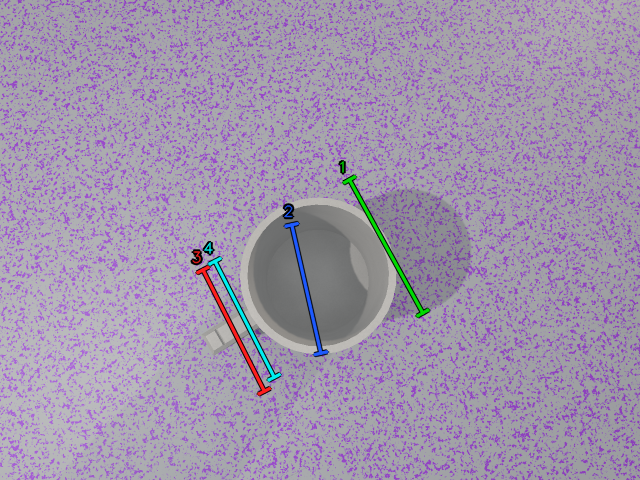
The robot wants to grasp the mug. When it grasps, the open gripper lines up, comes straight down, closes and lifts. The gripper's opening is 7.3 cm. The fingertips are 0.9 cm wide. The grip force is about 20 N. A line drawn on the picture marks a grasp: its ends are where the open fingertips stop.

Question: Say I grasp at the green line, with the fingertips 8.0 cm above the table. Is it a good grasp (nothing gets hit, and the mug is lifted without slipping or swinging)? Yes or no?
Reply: No
